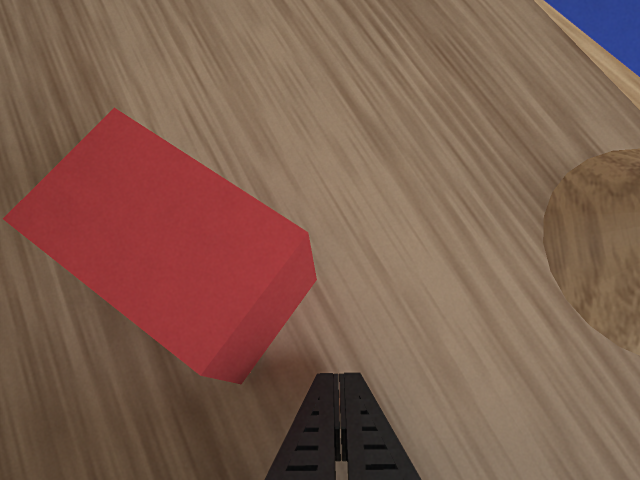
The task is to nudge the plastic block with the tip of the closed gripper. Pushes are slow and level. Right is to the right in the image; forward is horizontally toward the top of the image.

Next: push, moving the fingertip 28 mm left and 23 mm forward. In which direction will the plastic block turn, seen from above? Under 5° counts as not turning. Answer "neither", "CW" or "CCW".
neither
